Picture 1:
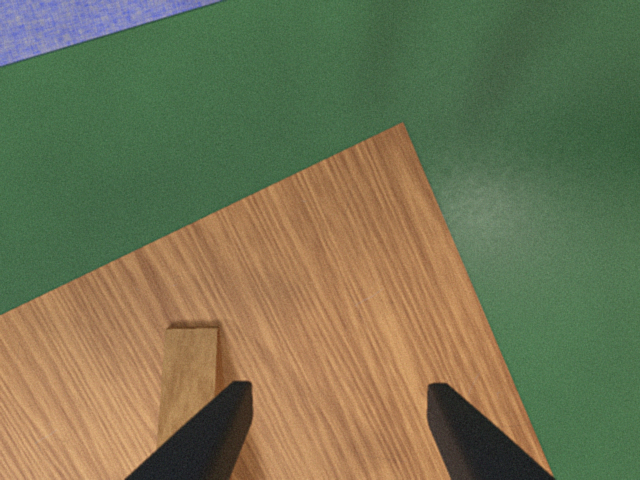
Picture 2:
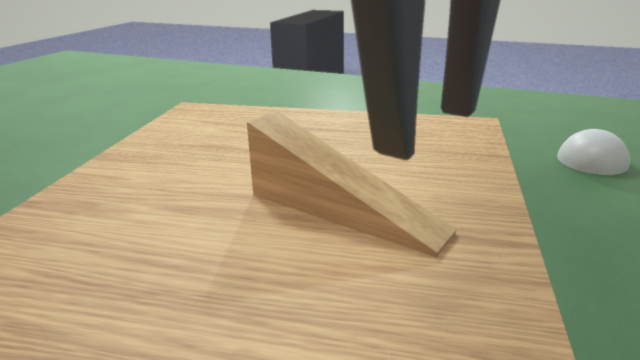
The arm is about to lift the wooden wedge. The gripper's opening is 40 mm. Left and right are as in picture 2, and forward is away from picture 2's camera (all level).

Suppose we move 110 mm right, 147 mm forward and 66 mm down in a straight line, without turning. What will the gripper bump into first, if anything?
Nothing
